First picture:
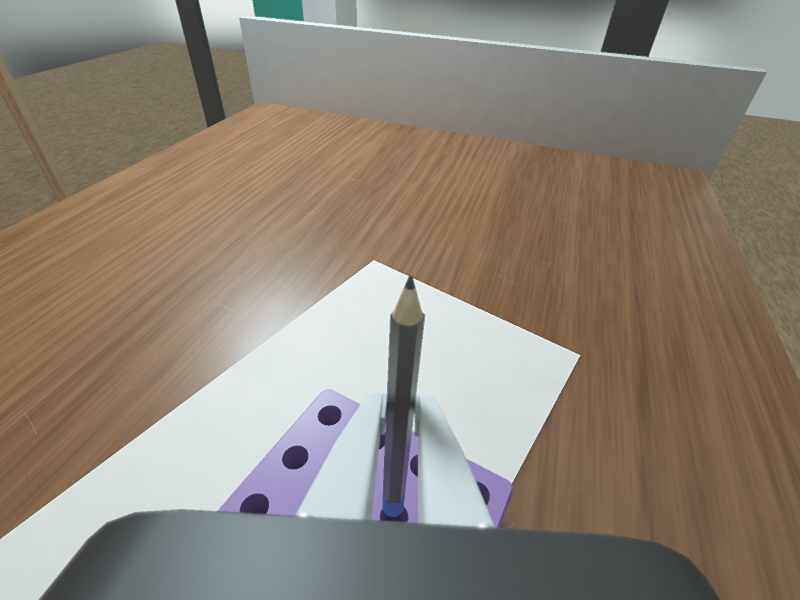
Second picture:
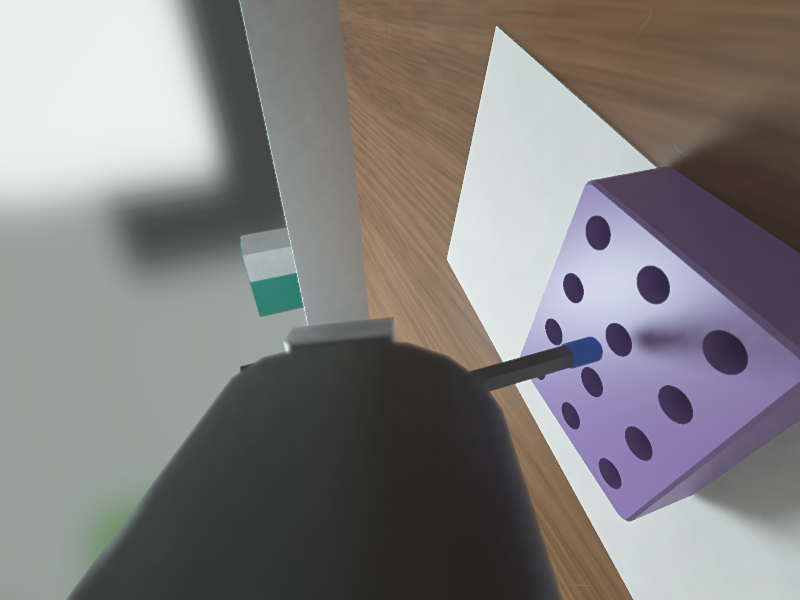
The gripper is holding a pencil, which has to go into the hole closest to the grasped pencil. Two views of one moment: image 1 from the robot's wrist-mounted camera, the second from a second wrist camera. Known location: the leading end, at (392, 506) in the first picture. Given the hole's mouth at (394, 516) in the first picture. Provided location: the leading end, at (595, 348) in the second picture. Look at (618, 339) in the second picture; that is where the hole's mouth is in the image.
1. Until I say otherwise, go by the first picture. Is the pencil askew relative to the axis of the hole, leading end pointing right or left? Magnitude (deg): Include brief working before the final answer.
Leading end at (392, 506)
50 mm back along its center line: (397, 451)
If it were straight, that would be at (395, 451)
The difference has a component of 1.6 px right
At about 2.5 px/mm, that's 1.6 / 2.5 = 0.6 mm
Its rear end leans asin(0.6 / 50) = 1° that way, so its leading end points left
Answer: Left, 1°
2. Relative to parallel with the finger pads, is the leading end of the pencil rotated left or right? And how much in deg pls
Left, 1°
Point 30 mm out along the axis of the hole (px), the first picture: (395, 488)
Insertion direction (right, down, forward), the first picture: [-0.03, 0.75, 0.66]
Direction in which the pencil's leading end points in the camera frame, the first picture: [-0.04, 0.75, 0.66]
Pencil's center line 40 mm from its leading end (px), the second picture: (506, 373)
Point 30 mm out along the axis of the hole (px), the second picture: (554, 358)
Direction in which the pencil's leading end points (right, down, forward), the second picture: [0.95, -0.21, 0.25]
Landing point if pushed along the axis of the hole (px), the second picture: (617, 341)
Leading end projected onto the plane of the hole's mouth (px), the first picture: (392, 516)
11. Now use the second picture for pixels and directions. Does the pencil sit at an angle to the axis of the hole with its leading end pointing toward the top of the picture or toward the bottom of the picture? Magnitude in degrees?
Down, 1°
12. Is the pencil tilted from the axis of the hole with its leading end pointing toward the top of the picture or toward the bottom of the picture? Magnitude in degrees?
Down, 1°
